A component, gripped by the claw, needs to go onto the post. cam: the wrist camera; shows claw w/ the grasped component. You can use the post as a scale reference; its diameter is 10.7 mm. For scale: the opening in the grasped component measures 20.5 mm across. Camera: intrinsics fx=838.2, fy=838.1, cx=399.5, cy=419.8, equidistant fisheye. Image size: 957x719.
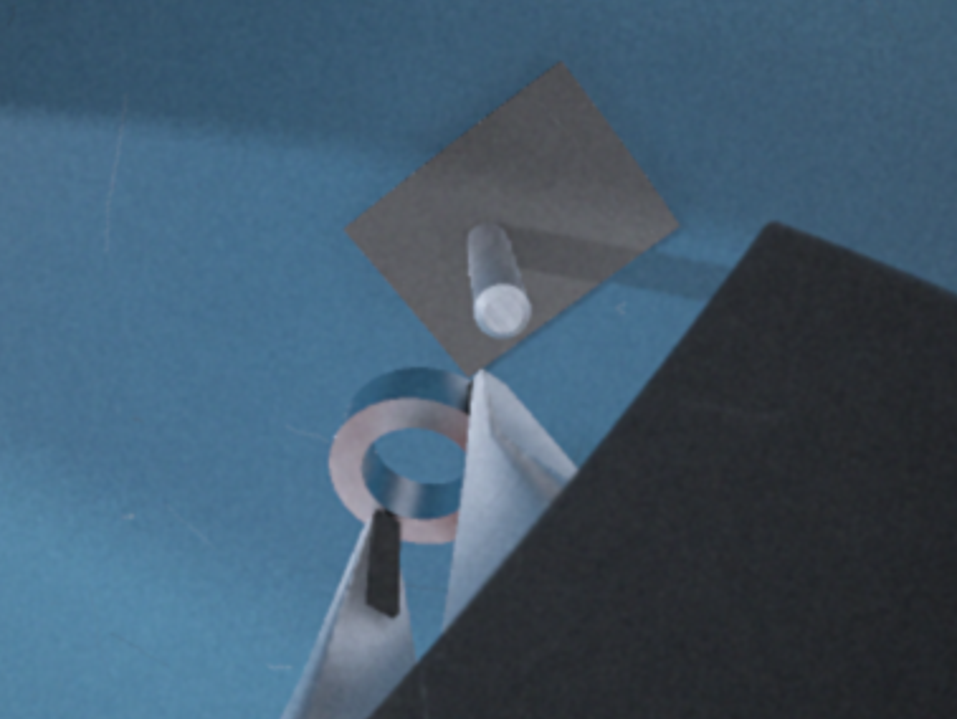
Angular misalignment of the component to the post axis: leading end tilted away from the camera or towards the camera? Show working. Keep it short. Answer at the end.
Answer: Leading end at (426, 440)
10 mm back along its center line: (418, 473)
If it were straight, that would be at (425, 466)
The difference has a component of 7.5 px away from the camera
At about 5.0 px/mm, that's 7.5 / 5.0 = 1.5 mm
Its rear end leans asin(1.5 / 10) = 9° that way, so its leading end points towards the camera
Answer: Towards
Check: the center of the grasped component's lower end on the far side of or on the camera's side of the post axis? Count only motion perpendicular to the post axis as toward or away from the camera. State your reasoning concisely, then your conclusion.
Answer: Leading end at (426, 440), post at (503, 314)
Gap along the axis ≈ 9.7 mm
Pushed straight on, it lands at (427, 419)
Its miss has a component of 100.5 px away from the camera
Scale that way ≈ 4.86 px/mm
Offset = 100.5 / 4.86 = 20.7 mm
Answer: Far side
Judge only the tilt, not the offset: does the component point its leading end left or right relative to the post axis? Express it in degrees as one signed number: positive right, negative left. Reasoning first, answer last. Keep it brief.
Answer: Leading end at (426, 440)
10 mm back along its center line: (418, 473)
If it were straight, that would be at (425, 466)
The difference has a component of 7.6 px left
At about 5.66 px/mm, that's 7.6 / 5.66 = 1.3 mm
Its rear end leans asin(1.3 / 10) = 7° that way, so its leading end points right
Answer: 7
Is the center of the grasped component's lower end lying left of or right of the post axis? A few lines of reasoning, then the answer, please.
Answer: Leading end at (426, 440), post at (503, 314)
Gap along the axis ≈ 9.7 mm
Pushed straight on, it lands at (427, 419)
Its miss has a component of 81.3 px left
Scale that way ≈ 5.21 px/mm
Offset = 81.3 / 5.21 = 15.6 mm
Answer: Left
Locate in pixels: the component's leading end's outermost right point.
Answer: (512, 443)
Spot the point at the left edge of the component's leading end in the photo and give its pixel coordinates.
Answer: (343, 438)
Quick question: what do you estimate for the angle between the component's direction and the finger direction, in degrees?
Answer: 16°
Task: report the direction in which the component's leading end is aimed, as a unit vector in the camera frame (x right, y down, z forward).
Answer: [0.17, -0.56, 0.81]
